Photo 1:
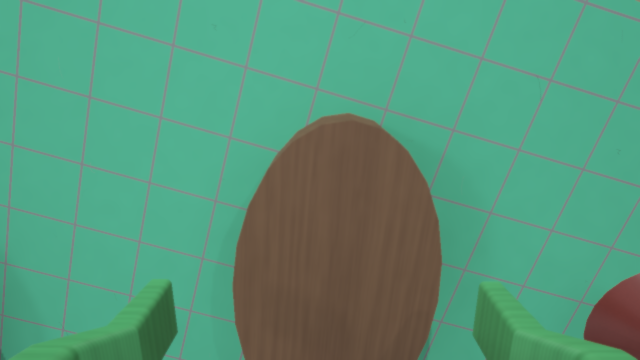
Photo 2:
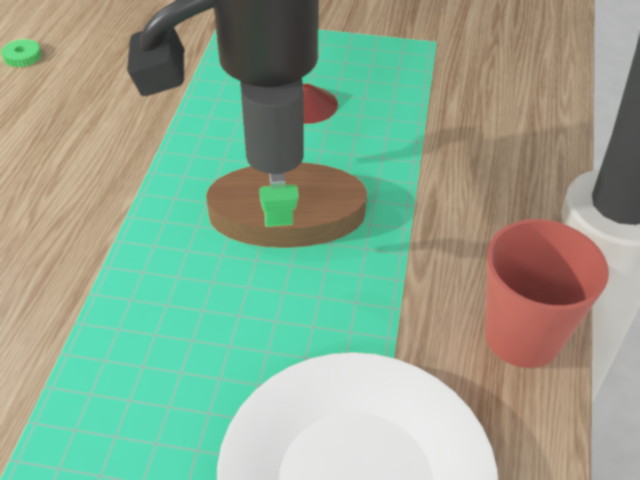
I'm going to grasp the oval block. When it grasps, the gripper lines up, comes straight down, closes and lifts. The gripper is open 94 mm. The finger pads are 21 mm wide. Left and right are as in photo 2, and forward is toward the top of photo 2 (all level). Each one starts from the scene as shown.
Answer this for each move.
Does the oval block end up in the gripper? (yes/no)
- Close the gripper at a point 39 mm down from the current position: yes
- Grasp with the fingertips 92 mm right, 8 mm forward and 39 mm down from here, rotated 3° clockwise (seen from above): no
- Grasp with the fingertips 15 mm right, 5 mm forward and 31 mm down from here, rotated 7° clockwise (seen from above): yes
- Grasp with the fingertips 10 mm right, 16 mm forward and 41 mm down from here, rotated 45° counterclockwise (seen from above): no
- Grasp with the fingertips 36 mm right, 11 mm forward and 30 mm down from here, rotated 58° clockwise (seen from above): no
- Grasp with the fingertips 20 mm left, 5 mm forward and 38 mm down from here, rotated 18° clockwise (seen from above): yes
